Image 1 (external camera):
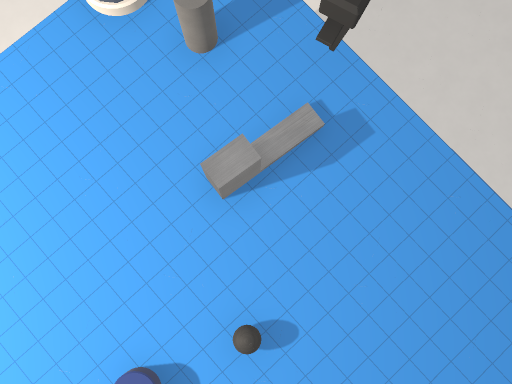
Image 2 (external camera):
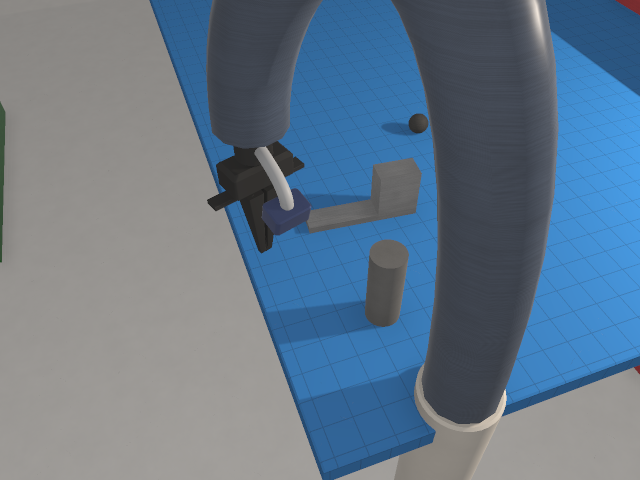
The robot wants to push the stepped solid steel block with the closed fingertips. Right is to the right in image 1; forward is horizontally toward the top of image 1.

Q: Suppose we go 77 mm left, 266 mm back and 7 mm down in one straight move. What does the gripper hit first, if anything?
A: Nothing
